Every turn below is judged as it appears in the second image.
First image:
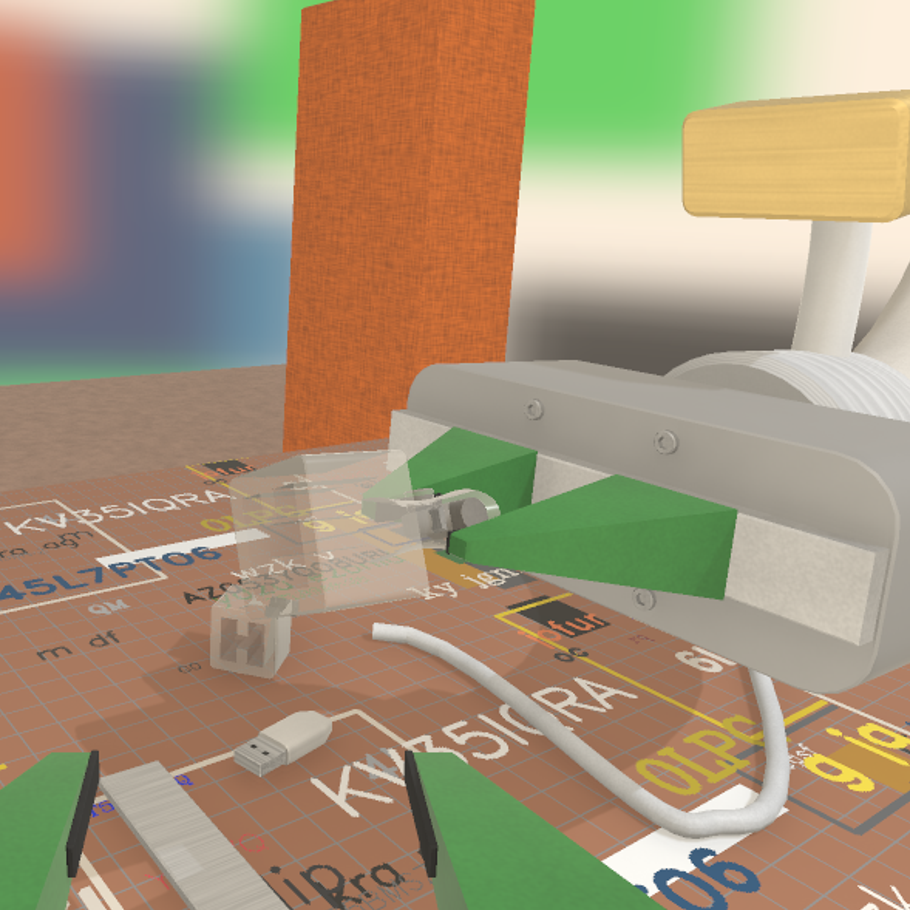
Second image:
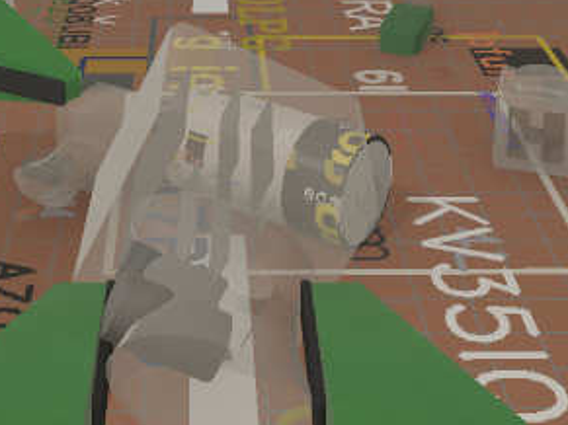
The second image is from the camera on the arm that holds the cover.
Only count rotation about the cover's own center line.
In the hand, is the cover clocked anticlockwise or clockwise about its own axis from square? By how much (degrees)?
clockwise, 25°
